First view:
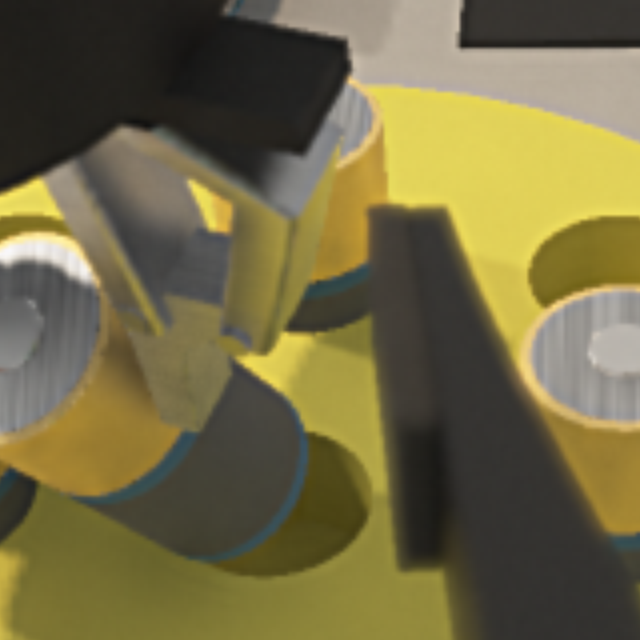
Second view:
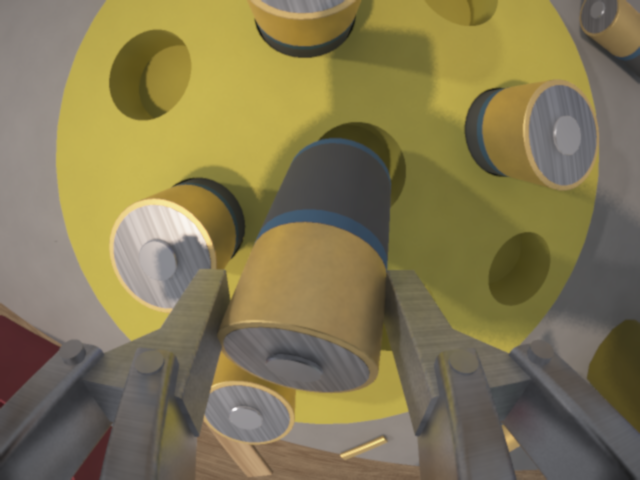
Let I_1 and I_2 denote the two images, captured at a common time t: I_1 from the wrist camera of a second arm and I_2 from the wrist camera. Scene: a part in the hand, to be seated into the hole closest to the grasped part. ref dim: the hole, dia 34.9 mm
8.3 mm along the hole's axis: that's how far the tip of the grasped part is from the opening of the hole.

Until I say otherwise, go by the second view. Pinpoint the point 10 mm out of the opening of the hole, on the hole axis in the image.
(362, 175)

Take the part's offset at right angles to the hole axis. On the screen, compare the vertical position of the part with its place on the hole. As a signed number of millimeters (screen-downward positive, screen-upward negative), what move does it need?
-3 mm

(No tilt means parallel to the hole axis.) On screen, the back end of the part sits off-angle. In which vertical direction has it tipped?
Down

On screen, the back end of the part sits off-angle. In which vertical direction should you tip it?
Up

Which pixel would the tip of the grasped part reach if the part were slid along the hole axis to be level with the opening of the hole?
(336, 180)

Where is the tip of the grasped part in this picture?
(339, 183)

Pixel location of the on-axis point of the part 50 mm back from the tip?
(306, 319)

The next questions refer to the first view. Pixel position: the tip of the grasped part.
(223, 469)

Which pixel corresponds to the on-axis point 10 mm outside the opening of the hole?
(266, 461)

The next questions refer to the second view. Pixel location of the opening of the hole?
(357, 172)

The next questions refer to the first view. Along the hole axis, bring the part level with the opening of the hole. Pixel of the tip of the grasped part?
(229, 502)

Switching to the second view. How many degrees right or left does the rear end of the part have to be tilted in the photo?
12° right.

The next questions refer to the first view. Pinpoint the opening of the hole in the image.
(272, 500)

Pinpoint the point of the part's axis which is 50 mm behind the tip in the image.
(56, 364)

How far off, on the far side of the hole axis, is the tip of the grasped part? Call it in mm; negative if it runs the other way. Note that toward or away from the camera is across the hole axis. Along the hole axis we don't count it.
1

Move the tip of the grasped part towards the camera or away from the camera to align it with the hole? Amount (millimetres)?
towards, 1 mm

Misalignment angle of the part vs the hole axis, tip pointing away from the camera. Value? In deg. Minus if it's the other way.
18

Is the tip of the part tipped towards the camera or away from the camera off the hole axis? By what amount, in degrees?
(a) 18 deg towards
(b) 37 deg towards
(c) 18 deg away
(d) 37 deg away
c
